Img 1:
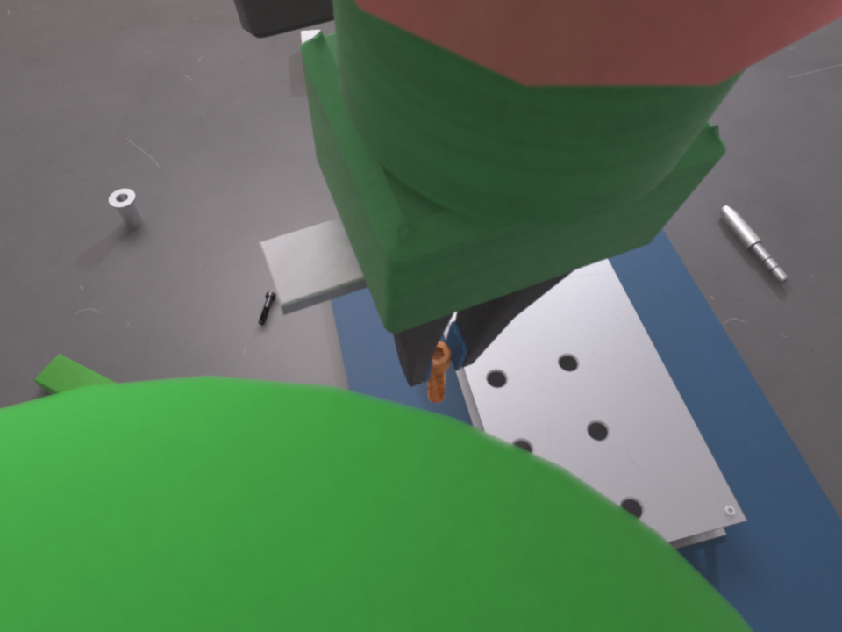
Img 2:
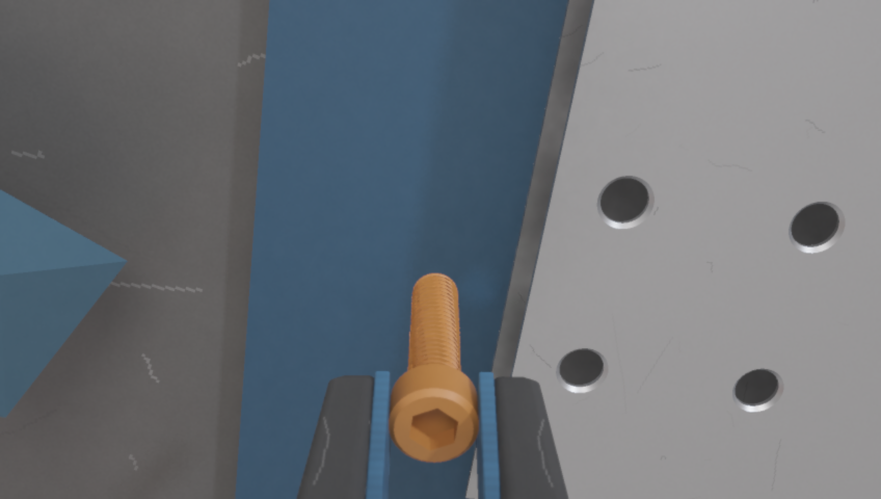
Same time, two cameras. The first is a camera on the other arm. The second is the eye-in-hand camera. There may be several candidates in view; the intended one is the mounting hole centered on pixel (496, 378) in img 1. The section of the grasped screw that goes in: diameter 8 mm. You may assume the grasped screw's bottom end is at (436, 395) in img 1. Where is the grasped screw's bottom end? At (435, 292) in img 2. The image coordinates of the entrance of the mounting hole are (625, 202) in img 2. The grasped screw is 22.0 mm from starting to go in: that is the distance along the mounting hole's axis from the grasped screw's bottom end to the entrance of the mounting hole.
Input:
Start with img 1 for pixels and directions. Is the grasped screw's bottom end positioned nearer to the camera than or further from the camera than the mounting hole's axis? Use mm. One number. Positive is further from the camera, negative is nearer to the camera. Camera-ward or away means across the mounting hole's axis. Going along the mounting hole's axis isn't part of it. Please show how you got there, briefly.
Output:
Img 1: tip at (436, 395), mounting hole at (496, 378)
Img 2: tip at (435, 292), mounting hole at (625, 202)
Let g be the gap along the axis, d the offset away from img 1's camera, and s the offset to the right in img 1
s ≈ -27.6 mm
In img 1 it looks -13.9 mm out along the axis: 0.49 g + 0.87 d + 0.08 s = -13.9
In img 2 it looks -1.7 mm out along the axis: 0.44 g - 0.41 d + 0.8 s = -1.7
Solving: g = 22.2 mm, d = -25.9 mm
=> -25.9
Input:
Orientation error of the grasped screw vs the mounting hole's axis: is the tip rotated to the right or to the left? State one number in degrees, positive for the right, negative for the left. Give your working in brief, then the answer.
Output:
Tip at (436, 395)
30 mm back along its center line: (436, 363)
If it were straight, that would be at (438, 362)
The difference has a component of 1.8 px to the left
At about 2.38 px/mm, that's 1.8 / 2.38 = 0.8 mm
Its back end leans asin(0.8 / 30) = 2° that way, so its tip points to the right
=> 2
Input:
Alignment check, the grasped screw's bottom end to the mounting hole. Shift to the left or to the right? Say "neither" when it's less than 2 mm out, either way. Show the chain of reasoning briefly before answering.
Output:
Tip at (436, 395), mounting hole at (496, 378)
Gap along the axis ≈ 22.0 mm
Pushed straight in, it lands at (434, 416)
Its miss has a component of 55.9 px to the left
Scale that way ≈ 2.03 px/mm
Offset = 55.9 / 2.03 = 27.5 mm
=> right
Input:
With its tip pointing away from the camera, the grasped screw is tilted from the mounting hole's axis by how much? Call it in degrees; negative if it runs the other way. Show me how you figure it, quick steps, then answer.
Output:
If it were straight, the grasped screw would be seen about 27° from end-on
It's seen about 26° from end-on
Its back end leans 27 - 26 = 1° nearer to the camera, so its tip points further from the camera
=> 1
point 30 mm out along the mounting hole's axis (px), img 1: (503, 347)
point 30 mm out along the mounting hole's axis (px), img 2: (664, 274)
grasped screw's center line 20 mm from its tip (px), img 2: (434, 354)
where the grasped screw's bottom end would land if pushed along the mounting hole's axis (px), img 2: (432, 238)
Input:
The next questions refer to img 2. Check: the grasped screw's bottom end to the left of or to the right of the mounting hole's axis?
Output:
left
